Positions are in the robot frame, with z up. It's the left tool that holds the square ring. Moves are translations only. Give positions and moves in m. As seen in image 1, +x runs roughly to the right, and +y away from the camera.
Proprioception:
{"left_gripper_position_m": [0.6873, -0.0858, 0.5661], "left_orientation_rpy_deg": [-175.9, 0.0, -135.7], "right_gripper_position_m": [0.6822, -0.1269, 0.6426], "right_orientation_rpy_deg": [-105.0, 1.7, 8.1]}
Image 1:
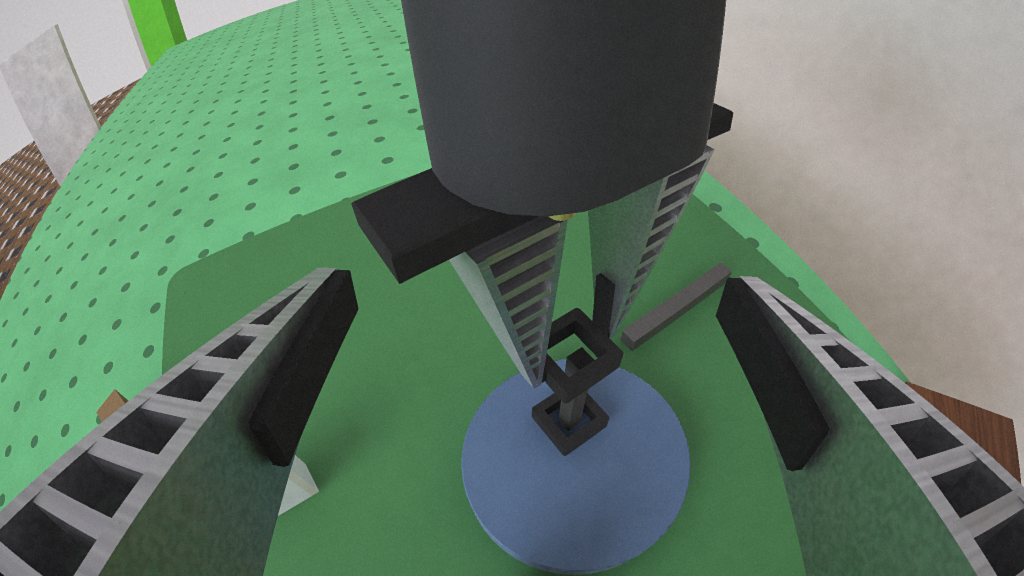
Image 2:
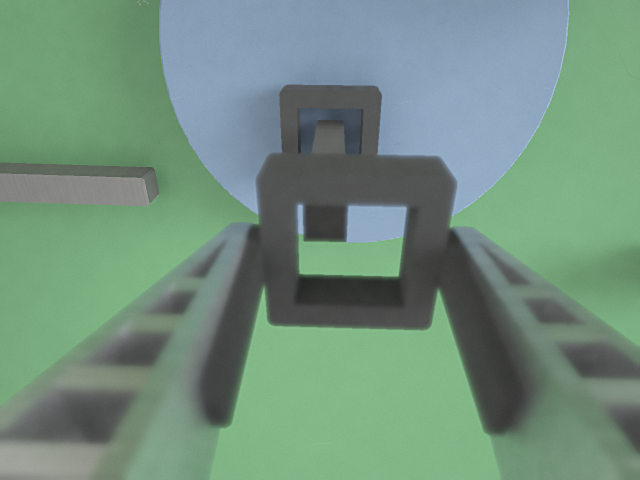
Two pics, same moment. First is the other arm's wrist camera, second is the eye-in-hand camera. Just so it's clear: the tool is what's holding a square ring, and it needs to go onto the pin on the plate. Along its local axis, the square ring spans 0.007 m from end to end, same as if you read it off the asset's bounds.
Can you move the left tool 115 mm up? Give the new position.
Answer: [0.6873, -0.0858, 0.6811]

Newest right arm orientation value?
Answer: [-105.0, 1.7, 8.1]

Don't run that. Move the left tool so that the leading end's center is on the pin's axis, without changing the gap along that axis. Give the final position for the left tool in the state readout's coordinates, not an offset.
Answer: [0.6904, -0.0837, 0.5661]
